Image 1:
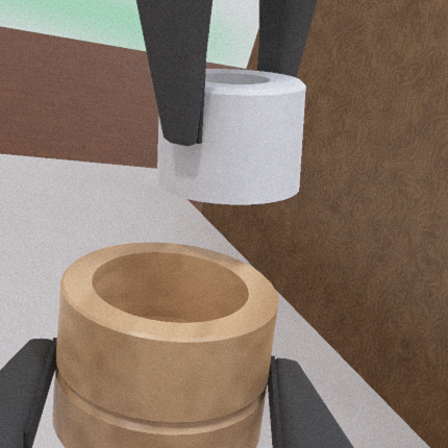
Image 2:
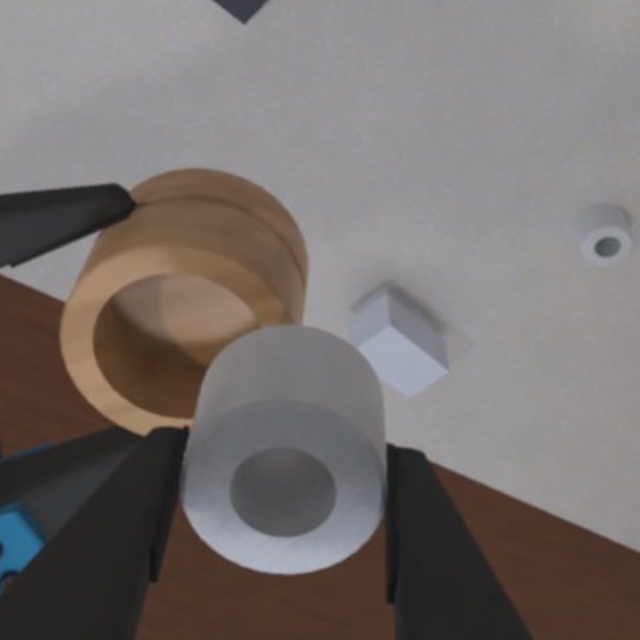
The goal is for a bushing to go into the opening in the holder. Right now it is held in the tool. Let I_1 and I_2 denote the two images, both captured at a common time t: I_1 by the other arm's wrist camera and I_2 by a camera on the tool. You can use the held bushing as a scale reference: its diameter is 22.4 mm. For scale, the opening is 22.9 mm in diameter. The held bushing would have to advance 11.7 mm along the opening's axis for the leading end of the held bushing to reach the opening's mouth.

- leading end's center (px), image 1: (227, 183)
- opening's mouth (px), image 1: (170, 284)
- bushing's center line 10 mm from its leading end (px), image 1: (230, 121)
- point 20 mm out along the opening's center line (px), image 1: (183, 153)
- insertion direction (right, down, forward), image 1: [-0.10, 0.96, 0.26]
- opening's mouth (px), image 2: (178, 348)
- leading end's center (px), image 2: (291, 406)
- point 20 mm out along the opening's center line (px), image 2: (150, 448)
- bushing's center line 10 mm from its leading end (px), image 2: (286, 455)
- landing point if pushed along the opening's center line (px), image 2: (298, 351)
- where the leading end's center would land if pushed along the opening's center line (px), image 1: (219, 251)
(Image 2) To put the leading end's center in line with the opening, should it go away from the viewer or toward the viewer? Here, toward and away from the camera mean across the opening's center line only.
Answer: away
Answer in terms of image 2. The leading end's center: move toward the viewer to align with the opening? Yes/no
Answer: no
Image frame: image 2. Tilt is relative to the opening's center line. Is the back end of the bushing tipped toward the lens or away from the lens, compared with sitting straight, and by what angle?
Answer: Toward the lens, 5°
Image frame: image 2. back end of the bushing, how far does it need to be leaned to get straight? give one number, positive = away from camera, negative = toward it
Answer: +5°
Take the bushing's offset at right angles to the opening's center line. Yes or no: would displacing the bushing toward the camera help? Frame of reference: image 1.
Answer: Yes
